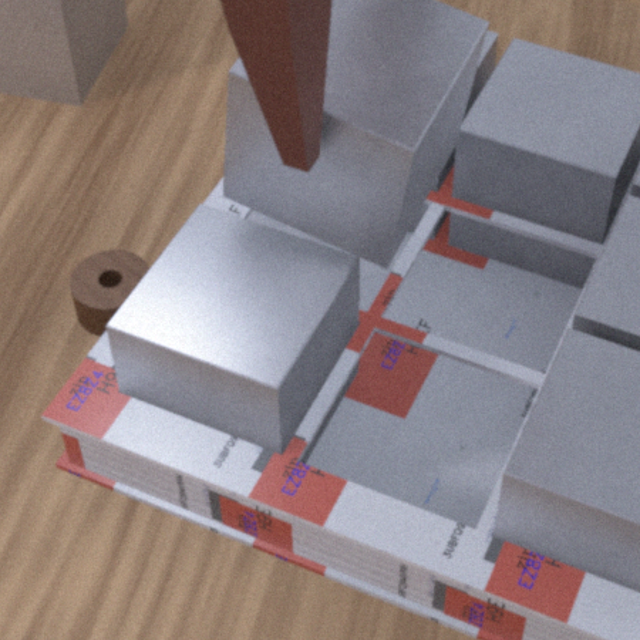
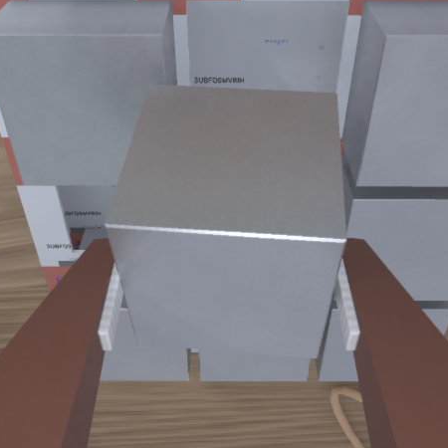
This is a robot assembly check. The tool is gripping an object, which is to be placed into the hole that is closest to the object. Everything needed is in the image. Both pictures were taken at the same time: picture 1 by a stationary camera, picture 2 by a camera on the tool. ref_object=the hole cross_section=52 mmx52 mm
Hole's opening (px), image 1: [325, 229]
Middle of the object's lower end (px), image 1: [342, 171]
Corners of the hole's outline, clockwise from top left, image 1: [289, 155], [432, 201], [367, 312], [214, 258]
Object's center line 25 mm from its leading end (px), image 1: [351, 115]
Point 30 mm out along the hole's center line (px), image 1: [324, 160]
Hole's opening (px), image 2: [264, 78]
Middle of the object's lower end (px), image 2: [241, 158]
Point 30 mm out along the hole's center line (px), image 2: [269, 119]
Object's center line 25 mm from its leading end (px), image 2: [234, 218]
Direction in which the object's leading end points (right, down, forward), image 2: [0.09, -0.76, 0.64]
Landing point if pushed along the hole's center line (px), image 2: [239, 104]
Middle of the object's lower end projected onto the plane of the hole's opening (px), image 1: [342, 256]
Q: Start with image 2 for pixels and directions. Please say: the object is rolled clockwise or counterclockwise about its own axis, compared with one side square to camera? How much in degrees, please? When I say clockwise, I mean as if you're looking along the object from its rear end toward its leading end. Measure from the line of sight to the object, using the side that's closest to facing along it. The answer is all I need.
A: 4 degrees counterclockwise
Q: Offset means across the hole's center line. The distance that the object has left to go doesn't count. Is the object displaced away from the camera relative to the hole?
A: Yes
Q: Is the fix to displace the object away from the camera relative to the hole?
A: No
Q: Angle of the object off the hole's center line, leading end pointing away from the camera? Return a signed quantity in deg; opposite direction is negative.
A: -8
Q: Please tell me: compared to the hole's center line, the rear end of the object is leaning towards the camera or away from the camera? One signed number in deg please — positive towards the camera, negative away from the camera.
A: -8
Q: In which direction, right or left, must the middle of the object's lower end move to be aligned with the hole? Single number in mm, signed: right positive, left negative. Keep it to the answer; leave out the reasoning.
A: 9
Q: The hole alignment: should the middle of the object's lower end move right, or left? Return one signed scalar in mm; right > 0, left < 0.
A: 9
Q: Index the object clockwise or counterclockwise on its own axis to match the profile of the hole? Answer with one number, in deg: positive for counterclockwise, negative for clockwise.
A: 0
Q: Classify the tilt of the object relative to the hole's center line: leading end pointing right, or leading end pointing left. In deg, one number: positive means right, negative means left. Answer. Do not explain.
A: 6
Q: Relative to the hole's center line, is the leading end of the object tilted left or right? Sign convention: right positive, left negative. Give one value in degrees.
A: 6
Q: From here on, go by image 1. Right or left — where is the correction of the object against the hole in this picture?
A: Left
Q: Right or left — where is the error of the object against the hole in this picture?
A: Right
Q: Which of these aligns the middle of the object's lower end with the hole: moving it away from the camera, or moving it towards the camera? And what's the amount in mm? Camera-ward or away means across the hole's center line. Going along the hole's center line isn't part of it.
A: 12 mm away
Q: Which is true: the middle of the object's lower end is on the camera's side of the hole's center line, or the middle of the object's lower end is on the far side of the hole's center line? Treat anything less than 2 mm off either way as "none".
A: Camera's side
